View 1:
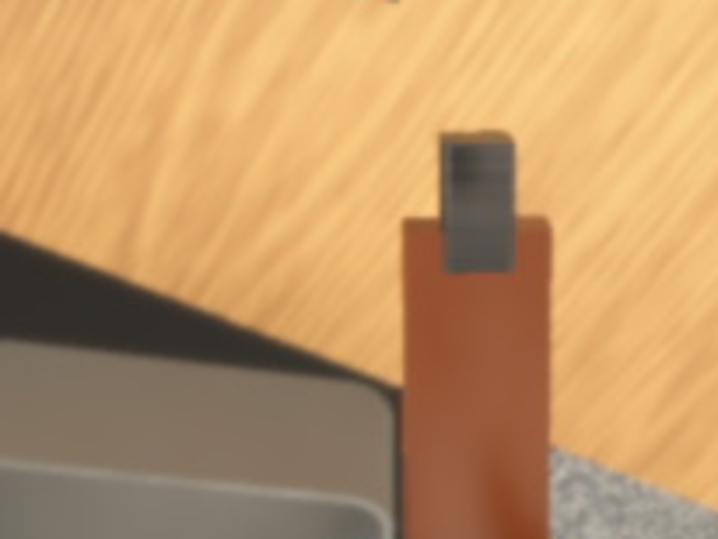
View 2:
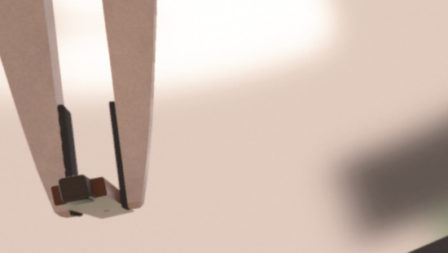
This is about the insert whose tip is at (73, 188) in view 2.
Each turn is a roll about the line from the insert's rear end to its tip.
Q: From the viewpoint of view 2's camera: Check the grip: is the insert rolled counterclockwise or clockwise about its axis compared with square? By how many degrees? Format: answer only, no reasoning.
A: Counterclockwise, 5 degrees
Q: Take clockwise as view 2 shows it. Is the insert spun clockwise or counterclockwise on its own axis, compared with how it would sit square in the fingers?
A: Counterclockwise
